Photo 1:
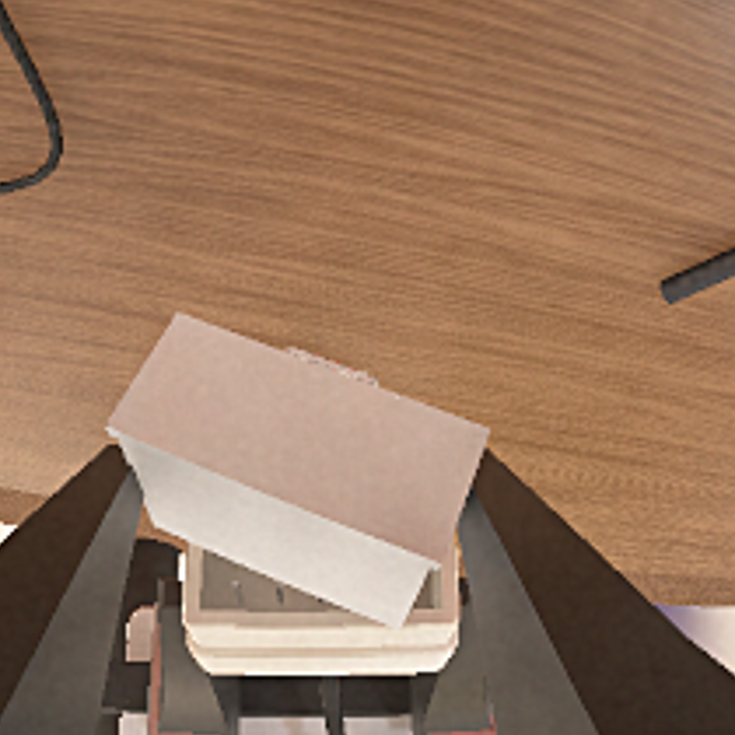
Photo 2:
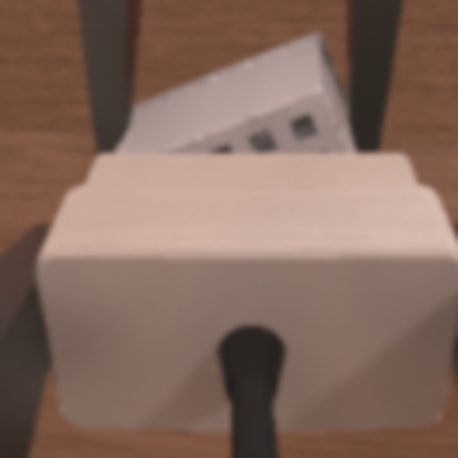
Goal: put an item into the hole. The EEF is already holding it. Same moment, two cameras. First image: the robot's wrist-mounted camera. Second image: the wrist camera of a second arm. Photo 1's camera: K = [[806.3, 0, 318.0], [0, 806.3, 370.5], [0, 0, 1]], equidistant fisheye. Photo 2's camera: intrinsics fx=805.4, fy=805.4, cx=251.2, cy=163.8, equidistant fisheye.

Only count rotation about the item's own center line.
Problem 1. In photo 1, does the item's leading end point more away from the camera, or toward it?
Away
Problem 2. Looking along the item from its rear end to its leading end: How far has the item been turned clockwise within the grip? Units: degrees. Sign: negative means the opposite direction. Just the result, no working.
23
